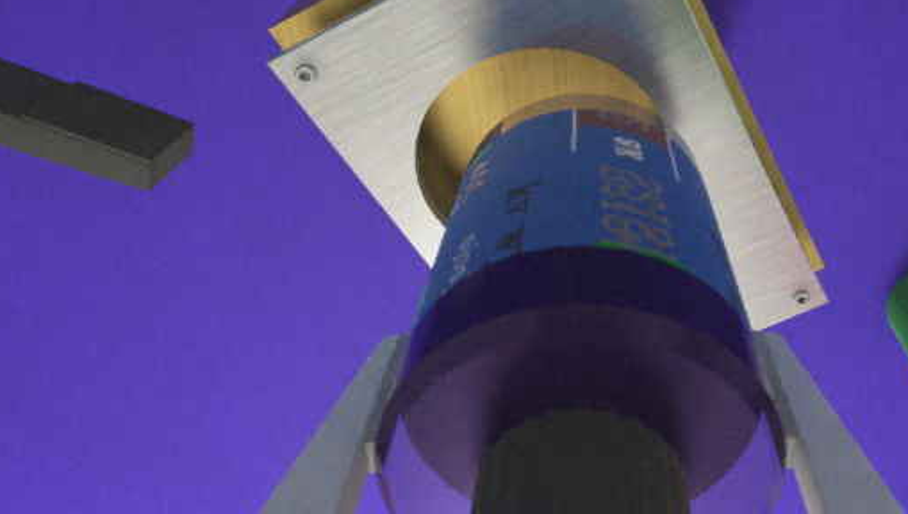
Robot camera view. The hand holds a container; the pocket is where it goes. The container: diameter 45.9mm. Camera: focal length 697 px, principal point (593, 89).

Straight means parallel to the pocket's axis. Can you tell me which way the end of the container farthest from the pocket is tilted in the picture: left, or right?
Left
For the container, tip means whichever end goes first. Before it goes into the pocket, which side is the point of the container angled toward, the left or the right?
It's angled toward the right.
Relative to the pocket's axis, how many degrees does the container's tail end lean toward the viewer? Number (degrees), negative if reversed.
+5
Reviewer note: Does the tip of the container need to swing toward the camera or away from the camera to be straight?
The tip needs to swing 5° toward the camera.
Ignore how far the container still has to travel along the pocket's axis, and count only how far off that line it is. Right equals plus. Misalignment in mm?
8 mm
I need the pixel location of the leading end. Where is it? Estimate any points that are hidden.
(583, 201)
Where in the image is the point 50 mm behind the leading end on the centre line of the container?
(581, 407)
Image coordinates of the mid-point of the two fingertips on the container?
(581, 346)
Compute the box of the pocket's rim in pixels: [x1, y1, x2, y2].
[414, 49, 669, 265]
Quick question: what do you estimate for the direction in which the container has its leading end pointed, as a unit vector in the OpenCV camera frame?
[-0.01, -0.36, 0.93]
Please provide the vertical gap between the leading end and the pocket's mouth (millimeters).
13 mm
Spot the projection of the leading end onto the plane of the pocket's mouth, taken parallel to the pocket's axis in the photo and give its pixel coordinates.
(580, 165)
